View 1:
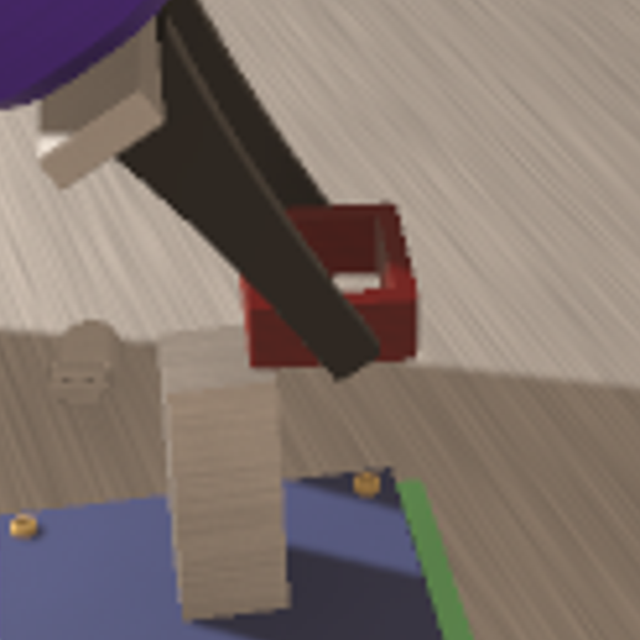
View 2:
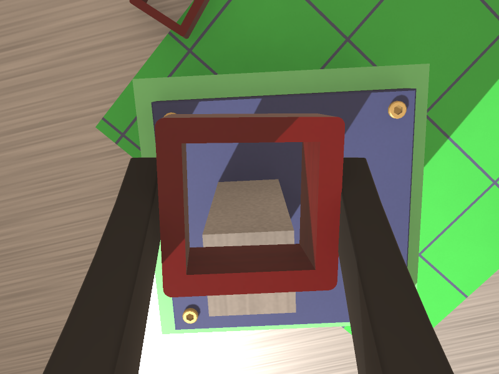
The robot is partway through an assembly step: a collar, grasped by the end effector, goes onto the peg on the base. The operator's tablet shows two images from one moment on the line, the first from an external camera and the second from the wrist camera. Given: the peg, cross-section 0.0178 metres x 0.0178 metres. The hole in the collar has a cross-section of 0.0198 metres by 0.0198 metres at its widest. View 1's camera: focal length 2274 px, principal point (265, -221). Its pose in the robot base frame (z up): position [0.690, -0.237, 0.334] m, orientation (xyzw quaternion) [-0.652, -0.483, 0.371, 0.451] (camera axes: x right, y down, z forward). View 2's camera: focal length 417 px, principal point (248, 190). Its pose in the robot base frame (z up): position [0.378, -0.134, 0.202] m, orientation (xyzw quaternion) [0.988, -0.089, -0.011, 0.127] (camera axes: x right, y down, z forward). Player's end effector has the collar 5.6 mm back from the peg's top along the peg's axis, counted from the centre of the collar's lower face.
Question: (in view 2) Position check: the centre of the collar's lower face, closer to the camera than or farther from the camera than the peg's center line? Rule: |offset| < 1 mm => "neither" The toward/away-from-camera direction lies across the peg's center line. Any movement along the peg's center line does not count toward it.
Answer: closer

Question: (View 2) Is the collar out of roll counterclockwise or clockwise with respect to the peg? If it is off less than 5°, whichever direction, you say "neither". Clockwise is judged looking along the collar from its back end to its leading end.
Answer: neither

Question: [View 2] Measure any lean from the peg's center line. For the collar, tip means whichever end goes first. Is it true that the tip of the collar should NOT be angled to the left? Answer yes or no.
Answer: yes

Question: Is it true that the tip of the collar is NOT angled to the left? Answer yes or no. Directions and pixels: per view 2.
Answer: no

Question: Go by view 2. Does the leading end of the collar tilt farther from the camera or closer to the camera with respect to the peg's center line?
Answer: farther

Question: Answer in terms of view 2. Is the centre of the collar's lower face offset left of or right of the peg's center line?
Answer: left
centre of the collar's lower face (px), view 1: (325, 314)
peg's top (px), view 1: (215, 356)
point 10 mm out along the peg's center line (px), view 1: (212, 303)
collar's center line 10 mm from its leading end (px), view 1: (325, 263)
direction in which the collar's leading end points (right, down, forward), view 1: [0.01, 0.92, 0.40]
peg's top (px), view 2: (250, 274)
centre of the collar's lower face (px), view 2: (245, 191)
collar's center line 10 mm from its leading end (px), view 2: (250, 206)
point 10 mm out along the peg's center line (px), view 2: (250, 300)
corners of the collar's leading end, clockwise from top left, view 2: (163, 114), (323, 113), (317, 261), (170, 267)
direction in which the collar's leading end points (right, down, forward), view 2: [-0.09, -0.22, 0.97]
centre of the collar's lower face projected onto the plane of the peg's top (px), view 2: (245, 184)
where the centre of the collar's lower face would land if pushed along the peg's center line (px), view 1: (326, 343)

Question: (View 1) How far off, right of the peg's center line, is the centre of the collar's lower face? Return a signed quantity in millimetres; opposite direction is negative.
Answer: 18.4

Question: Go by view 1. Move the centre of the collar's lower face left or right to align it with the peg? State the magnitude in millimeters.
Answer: 18.4 mm left
